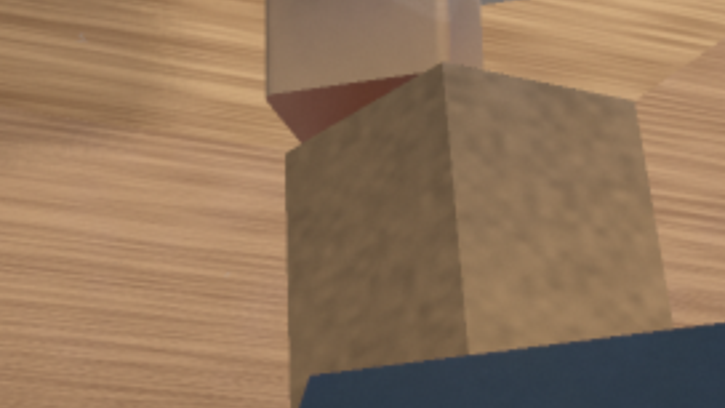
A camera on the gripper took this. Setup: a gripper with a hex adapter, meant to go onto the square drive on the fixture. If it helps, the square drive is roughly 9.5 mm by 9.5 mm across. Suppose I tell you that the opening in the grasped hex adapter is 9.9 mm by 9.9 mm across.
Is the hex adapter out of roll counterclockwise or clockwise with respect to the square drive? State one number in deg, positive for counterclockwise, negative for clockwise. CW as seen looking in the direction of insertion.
-6

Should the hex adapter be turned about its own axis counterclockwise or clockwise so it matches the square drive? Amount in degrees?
6° counterclockwise

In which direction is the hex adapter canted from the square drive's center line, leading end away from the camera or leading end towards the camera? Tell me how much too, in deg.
16° away

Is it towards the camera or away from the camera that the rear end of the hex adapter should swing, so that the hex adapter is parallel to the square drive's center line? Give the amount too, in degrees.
16° away

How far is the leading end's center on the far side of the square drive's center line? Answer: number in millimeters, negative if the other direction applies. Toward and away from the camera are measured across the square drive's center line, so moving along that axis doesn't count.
-0.9

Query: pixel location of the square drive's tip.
[379, 119]

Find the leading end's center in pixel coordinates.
[469, 183]

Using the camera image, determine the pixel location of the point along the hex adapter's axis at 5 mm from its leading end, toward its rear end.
[477, 265]

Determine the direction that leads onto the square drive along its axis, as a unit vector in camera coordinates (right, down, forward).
[-0.01, -0.94, 0.33]

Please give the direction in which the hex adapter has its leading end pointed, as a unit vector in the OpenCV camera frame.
[-0.02, -0.81, 0.58]

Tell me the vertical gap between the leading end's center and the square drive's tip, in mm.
4.0

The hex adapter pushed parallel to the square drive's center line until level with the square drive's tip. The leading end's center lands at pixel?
[466, 108]

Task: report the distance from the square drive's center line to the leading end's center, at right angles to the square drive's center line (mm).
4.5
